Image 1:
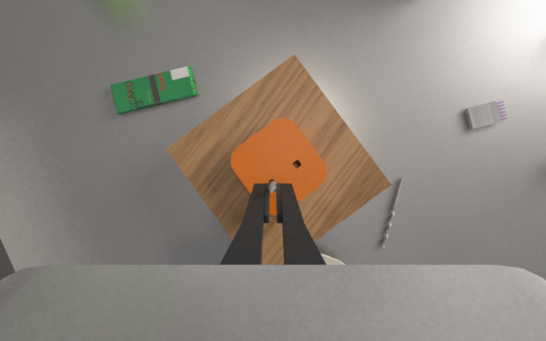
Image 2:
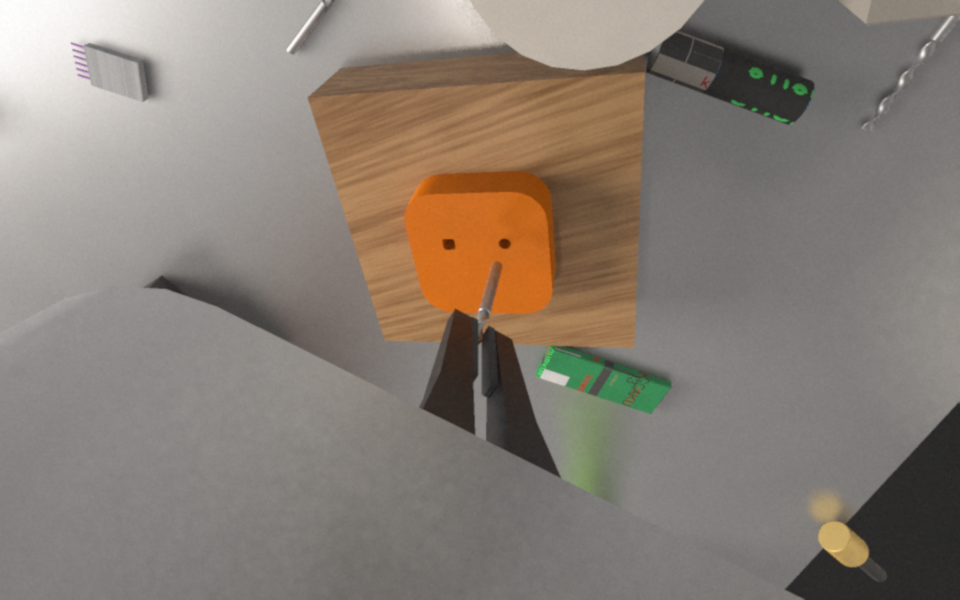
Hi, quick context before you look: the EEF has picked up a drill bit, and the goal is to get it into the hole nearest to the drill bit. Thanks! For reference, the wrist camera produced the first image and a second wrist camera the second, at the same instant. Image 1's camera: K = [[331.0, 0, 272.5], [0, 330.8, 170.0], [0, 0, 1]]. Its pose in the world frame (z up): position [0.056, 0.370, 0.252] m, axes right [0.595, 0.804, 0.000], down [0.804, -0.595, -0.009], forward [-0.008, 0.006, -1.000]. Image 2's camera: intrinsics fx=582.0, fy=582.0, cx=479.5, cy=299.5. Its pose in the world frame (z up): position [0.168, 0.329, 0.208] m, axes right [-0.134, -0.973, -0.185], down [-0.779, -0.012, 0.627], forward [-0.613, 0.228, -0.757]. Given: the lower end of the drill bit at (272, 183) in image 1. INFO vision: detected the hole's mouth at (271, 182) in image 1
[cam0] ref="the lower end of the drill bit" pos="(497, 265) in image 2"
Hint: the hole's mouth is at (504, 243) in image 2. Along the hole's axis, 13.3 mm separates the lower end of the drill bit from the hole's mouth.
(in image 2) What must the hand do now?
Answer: It's lined up and straight, so guide it straight in.
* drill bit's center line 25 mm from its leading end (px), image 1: (272, 185)
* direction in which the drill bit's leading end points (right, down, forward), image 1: [0.00, 0.00, 1.00]
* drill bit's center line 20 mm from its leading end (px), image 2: (486, 304)
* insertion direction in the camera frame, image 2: [0.19, -0.63, 0.76]
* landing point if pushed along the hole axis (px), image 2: (503, 242)
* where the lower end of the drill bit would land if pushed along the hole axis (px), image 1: (272, 183)
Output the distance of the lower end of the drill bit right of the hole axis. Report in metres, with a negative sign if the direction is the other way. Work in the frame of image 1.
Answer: 0.0006
